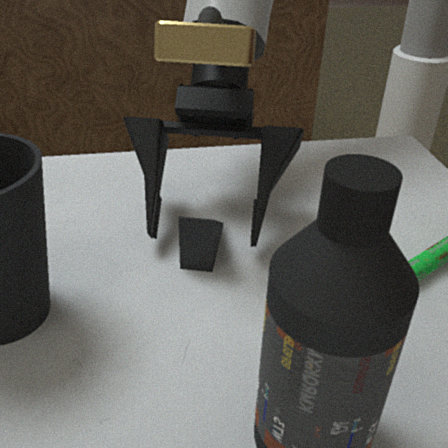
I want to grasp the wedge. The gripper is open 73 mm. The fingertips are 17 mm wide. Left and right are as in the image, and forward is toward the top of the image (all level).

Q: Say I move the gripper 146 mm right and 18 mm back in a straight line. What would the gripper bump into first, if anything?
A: The wedge
